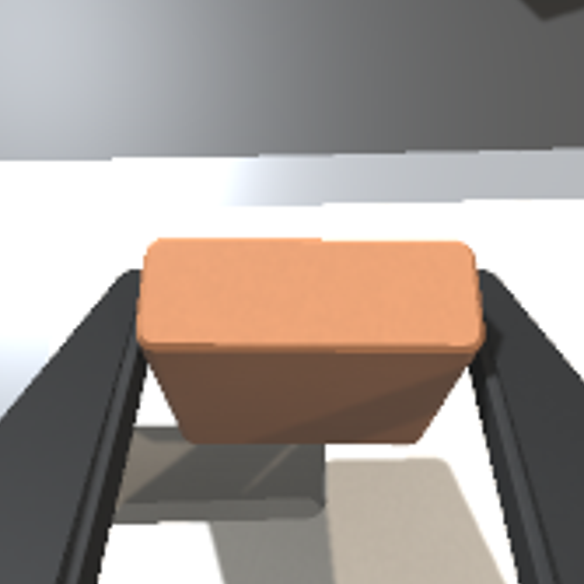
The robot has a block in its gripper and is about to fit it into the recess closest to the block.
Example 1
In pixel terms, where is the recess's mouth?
(201, 470)
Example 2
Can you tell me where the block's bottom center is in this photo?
(302, 401)
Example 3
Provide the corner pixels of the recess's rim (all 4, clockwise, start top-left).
(82, 426), (324, 419), (328, 518), (67, 526)
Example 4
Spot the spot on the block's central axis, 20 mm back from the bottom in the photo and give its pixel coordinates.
(305, 357)
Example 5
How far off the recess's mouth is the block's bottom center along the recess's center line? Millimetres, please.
6.7 mm
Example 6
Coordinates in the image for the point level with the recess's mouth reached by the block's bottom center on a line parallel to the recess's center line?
(302, 426)
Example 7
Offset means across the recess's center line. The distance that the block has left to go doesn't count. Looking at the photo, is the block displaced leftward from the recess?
No
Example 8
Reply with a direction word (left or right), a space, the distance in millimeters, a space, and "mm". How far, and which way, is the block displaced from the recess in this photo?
right 12.0 mm
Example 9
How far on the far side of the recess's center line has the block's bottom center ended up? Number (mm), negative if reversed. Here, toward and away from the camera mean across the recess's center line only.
2.9
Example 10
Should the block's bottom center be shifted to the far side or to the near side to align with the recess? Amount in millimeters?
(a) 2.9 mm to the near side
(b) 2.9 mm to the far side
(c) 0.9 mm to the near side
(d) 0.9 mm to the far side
a
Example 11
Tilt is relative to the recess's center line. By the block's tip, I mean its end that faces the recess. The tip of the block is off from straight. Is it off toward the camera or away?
away
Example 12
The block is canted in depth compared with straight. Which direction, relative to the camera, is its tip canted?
Away from the camera
